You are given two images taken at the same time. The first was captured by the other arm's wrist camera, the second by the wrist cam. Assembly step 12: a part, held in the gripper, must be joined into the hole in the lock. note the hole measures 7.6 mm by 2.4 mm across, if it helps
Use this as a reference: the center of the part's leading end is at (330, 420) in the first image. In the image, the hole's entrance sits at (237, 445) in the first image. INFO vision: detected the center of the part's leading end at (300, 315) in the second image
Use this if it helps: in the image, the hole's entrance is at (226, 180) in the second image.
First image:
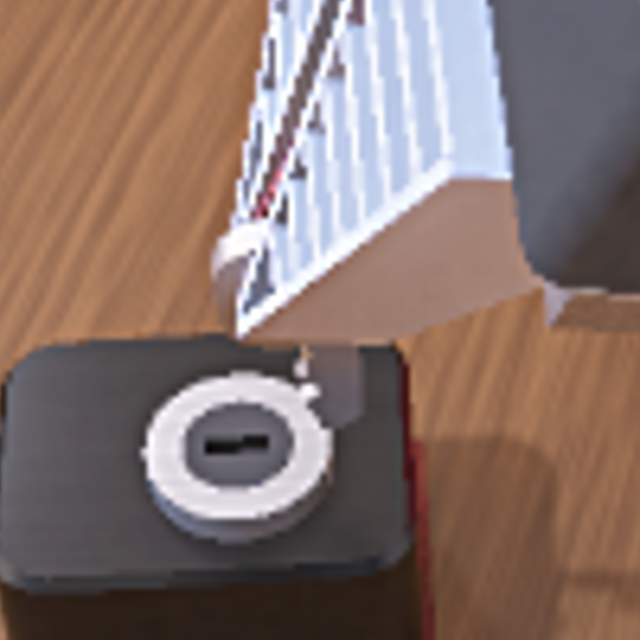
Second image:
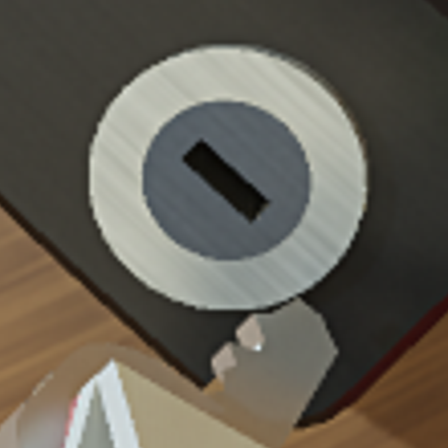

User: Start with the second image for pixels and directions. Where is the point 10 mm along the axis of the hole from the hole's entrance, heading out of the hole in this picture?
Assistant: (208, 200)

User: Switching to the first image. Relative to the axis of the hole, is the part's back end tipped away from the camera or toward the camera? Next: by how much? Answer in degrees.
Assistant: toward, 14°

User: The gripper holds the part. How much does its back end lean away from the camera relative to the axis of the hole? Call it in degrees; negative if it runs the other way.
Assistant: -14

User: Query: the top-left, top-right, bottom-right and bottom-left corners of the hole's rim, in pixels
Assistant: (205, 439), (269, 435), (270, 451), (205, 455)

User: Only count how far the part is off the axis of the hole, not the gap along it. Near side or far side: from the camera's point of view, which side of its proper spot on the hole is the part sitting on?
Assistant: Near side

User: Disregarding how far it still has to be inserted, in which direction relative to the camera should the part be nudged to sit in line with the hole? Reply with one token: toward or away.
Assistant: away

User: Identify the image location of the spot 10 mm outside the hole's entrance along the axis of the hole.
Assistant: (230, 389)

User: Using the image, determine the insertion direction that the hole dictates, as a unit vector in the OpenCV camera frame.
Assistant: [0.06, 0.72, 0.69]

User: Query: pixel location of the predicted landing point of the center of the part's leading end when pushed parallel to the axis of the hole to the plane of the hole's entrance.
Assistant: (334, 457)

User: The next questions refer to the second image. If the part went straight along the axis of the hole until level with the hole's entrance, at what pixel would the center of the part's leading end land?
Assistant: (308, 298)

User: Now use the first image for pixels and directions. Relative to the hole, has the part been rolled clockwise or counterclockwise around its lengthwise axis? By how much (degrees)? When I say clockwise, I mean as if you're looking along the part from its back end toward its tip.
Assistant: counterclockwise, 3°
